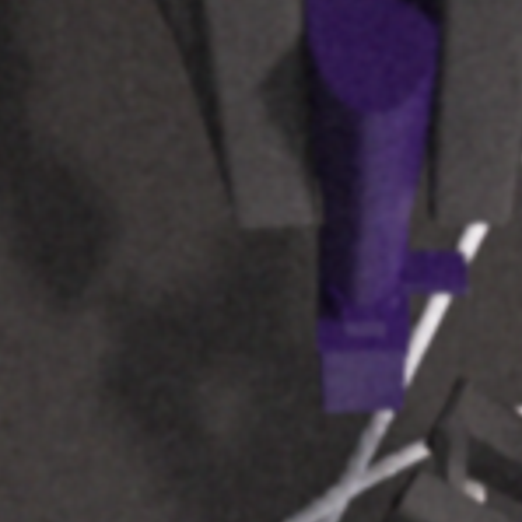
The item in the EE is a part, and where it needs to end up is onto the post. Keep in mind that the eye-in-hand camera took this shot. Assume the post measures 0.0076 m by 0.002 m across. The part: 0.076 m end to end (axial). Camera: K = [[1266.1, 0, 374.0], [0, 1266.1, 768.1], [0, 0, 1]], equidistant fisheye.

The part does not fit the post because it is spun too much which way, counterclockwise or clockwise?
counterclockwise

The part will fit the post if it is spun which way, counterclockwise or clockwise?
clockwise

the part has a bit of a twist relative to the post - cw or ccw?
ccw

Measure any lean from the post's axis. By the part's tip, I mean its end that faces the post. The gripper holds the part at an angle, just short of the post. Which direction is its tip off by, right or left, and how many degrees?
Left, 3 degrees

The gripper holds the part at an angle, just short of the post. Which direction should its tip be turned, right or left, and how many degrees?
Right, 3 degrees

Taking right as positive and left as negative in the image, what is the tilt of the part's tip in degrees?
-3°

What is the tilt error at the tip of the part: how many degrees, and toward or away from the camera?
9° away from the camera

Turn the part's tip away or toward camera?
toward

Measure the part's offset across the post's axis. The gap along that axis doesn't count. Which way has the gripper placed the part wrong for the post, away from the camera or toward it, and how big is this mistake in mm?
Away from the camera, 5.9 mm.

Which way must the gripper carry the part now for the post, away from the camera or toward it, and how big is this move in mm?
Toward the camera, 5.9 mm.

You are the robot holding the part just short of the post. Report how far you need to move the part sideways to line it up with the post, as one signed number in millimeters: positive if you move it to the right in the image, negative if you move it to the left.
+11.6 mm
